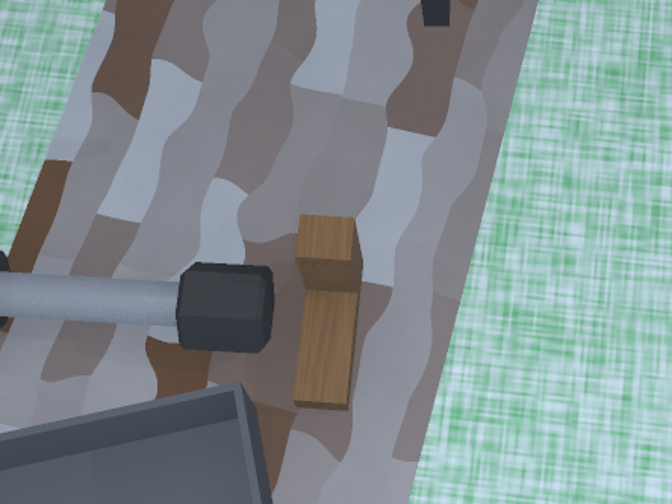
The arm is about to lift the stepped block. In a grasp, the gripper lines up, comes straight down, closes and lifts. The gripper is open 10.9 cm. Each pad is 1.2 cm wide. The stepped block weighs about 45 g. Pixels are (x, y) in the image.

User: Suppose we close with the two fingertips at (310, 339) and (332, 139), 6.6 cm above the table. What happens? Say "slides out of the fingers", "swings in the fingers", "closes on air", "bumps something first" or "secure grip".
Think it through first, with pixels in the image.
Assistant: Way in: clear.
The fingers overlap it by 0.4 cm from their tips.
Width at the pads: 2.2 cm
Once gripped, the pads press on it head-on.
Weight: about 45 g
Center of mass: (329, 295), 1.6 cm horizontally from the middle of where it's gripped
The pads can hold that.
Answer: secure grip
